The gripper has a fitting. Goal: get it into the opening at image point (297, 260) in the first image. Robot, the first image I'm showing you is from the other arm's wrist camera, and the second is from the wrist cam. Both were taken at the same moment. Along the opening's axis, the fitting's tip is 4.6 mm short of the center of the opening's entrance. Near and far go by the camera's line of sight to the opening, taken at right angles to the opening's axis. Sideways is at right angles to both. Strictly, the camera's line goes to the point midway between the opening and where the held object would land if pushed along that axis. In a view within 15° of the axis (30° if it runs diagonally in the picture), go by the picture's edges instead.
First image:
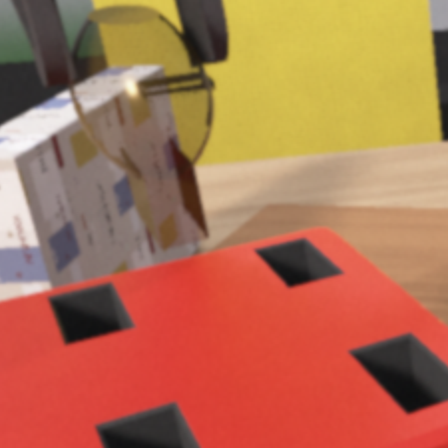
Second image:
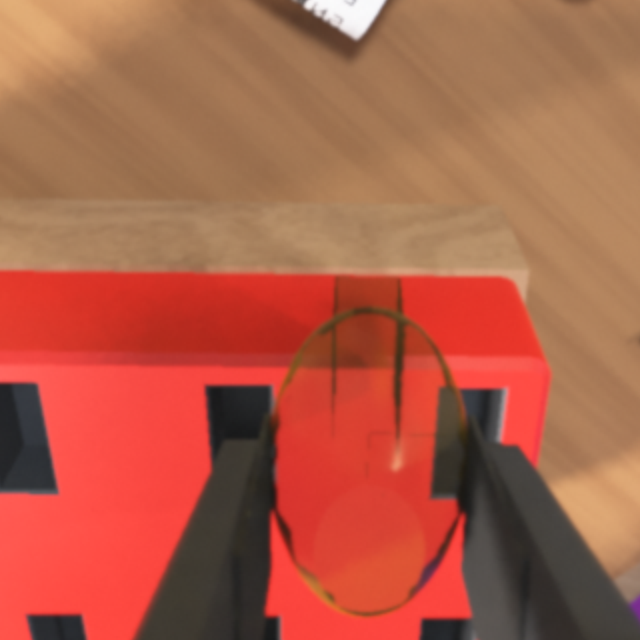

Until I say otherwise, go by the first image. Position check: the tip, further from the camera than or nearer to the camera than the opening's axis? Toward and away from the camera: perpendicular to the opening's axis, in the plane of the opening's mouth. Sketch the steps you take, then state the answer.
The first image: tip at (172, 227), opening at (297, 260)
The second image: tip at (365, 337), opening at (467, 445)
Let g be the gap along the axis, d the offset away from the first image's camera, and s the offset to the right in the first image
s ≈ -25.7 mm
In the first image it looks 12.0 mm out along the axis: 0.93 g + 0.37 d + 0.02 s = 12.0
In the second image it looks -21.4 mm out along the axis: 0.63 g - 0.7 d + 0.33 s = -21.4
Solving: g = 4.5 mm, d = 22.5 mm
=> Further
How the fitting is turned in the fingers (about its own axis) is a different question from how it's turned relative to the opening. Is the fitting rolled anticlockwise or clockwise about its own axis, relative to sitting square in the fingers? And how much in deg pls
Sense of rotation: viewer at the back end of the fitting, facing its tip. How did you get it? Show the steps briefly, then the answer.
Across its tip, its midline runs from (149, 232) to (194, 222)
Square in the fingers, that would run from (149, 232) to (194, 222)
So it's rolled about 0°
=> 0 deg
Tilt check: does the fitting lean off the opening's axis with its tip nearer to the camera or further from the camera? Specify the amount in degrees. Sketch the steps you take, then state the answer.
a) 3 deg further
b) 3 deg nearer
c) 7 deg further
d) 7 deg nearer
Tip at (172, 227)
30 mm back along its center line: (144, 102)
If it were straight, that would be at (144, 100)
The difference has a component of 1.4 px nearer to the camera
At about 0.99 px/mm, that's 1.4 / 0.99 = 1.4 mm
Its back end leans asin(1.4 / 30) = 3° that way, so its tip points further from the camera
=> a
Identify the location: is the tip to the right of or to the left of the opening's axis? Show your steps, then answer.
Tip at (172, 227), opening at (297, 260)
Gap along the axis ≈ 4.6 mm
Pushed straight in, it lands at (176, 245)
Its miss has a component of 115.6 px to the left
Scale that way ≈ 4.51 px/mm
Offset = 115.6 / 4.51 = 25.6 mm
=> Left
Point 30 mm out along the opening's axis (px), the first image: (275, 131)
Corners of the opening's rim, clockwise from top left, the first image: (255, 249), (303, 237), (342, 273), (290, 286)
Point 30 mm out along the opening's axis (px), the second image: (490, 561)
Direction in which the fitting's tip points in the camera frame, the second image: [0.01, -0.51, 0.86]
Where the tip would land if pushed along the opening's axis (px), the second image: (365, 323)
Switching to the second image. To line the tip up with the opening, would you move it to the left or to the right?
Right
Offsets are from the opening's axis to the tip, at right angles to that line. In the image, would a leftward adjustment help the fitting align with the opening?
No
